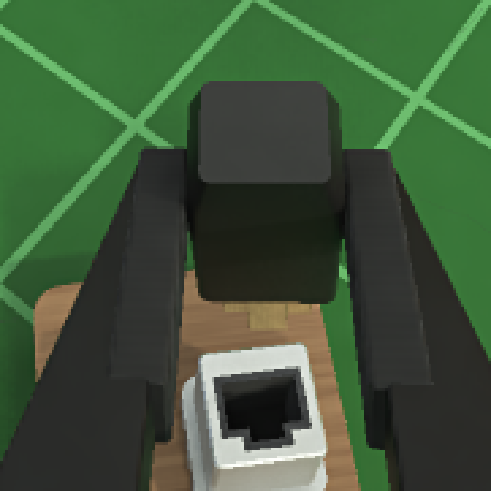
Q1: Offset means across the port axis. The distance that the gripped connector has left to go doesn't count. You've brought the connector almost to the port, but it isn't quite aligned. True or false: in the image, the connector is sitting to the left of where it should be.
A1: True

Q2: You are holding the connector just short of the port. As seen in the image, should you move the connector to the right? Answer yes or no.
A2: Yes

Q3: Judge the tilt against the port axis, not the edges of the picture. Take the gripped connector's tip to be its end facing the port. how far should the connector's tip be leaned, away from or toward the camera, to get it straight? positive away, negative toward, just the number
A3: -5°

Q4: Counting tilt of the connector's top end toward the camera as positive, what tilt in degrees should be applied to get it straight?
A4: -5°

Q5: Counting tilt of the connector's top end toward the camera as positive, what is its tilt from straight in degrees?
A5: 5°

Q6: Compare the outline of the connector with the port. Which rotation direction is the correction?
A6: Counterclockwise

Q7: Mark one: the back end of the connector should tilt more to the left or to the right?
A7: right

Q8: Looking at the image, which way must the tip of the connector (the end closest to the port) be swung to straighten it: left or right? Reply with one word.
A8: left
